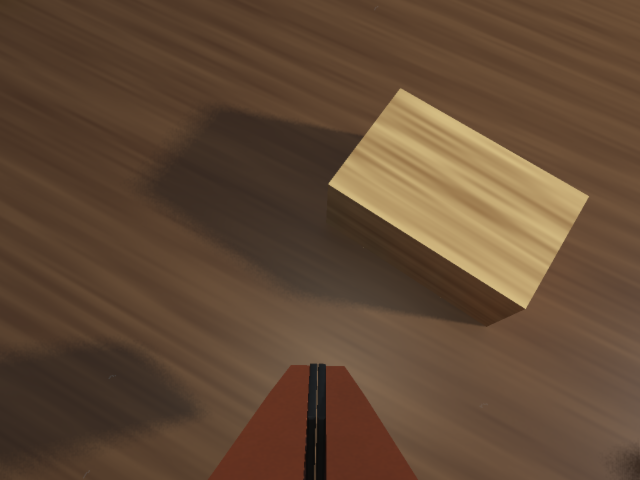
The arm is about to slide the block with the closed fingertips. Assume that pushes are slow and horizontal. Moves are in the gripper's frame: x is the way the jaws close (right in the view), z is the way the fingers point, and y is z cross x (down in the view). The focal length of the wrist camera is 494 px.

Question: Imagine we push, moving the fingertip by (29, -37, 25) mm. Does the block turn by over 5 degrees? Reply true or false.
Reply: false

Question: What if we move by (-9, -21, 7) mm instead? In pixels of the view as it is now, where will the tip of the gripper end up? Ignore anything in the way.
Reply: (281, 296)

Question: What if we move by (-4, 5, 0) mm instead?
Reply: (299, 415)
